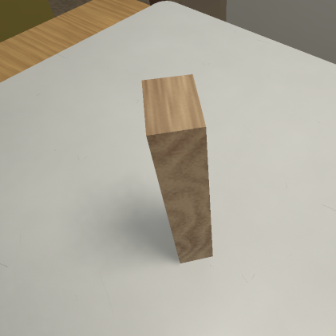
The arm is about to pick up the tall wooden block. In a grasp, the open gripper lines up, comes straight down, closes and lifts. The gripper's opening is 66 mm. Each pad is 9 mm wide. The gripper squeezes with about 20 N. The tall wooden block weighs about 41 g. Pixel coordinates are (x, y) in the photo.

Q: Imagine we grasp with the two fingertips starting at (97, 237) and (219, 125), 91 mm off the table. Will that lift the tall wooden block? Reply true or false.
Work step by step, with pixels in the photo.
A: Way in: clear.
The fingers overlap it by 23 mm from their tips.
They only catch its edge, so the first finger pushes it aside.
Answer: false
